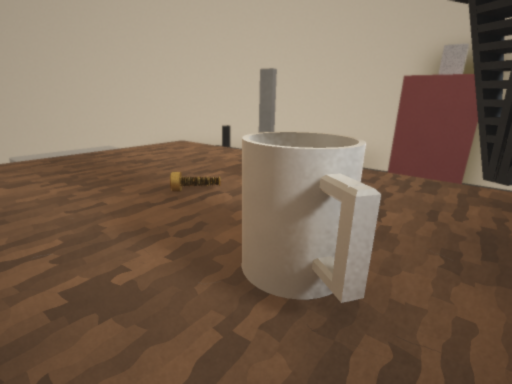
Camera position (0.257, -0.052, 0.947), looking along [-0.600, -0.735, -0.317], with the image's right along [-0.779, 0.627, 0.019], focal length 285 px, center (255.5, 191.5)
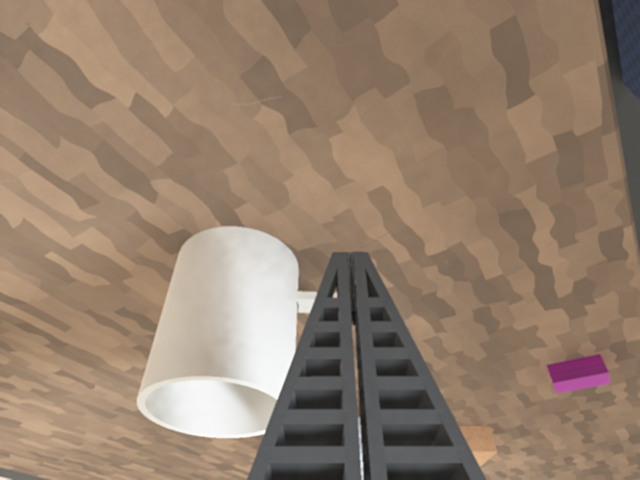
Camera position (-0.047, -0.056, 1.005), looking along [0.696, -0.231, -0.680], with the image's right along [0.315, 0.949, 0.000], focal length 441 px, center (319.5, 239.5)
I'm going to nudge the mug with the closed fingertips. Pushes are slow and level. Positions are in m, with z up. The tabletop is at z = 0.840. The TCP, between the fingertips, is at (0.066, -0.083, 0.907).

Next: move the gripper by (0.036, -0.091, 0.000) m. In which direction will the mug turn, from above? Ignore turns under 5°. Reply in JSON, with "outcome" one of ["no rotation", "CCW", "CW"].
{"outcome": "CCW"}

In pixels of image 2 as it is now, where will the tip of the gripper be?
(175, 350)

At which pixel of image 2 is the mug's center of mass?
(242, 321)

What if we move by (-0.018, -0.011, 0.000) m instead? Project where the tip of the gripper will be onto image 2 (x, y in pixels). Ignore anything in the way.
(301, 230)

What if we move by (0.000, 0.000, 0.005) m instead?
(350, 271)

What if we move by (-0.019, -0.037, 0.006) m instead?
(222, 261)

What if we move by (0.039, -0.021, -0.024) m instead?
(324, 282)

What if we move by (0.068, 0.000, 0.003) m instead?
(390, 357)

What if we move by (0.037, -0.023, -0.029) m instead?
(320, 271)

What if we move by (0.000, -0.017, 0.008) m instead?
(302, 287)

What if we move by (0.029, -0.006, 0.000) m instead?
(354, 308)
